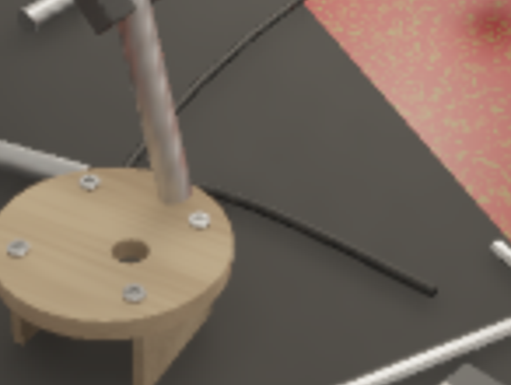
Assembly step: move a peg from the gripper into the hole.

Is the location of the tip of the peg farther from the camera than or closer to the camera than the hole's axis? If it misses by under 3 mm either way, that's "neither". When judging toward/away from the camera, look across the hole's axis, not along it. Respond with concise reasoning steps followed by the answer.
Lower end at (175, 195), hole at (130, 250)
Gap along the axis ≈ 2.6 mm
Pushed straight in, it lands at (175, 203)
Its miss has a component of 47.1 px farther from the camera
Scale that way ≈ 2.36 px/mm
Offset = 47.1 / 2.36 = 20.0 mm
Final answer: farther
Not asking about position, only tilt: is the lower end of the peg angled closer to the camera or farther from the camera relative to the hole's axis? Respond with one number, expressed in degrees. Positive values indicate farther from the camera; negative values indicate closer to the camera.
-9
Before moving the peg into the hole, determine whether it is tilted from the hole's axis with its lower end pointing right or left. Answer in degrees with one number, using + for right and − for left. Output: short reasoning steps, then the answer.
Lower end at (175, 195)
30 mm back along its center line: (151, 92)
If it were straight, that would be at (177, 97)
The difference has a component of 25.0 px left
At about 4.0 px/mm, that's 25.0 / 4.0 = 6.2 mm
Its back end leans asin(6.2 / 30) = 12° that way, so its lower end points right
Final answer: +12
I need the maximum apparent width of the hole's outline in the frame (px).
39 px
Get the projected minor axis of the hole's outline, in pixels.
24 px
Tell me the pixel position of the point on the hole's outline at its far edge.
(130, 238)
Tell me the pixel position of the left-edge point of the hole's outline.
(111, 251)
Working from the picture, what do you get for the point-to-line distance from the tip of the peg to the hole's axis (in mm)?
23.2 mm
